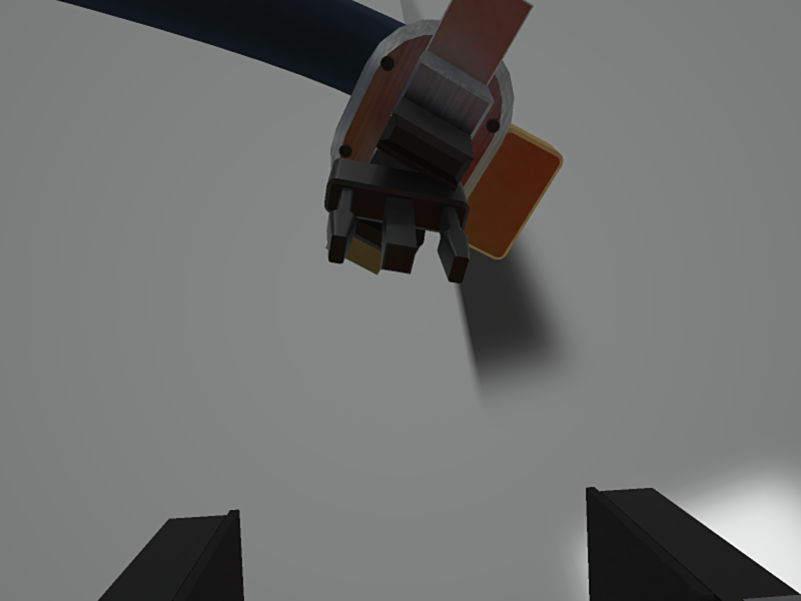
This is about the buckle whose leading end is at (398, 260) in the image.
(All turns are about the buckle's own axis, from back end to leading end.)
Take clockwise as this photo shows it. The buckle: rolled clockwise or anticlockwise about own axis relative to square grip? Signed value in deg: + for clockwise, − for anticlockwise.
-17
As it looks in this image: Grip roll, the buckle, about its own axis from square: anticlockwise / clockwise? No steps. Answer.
anticlockwise
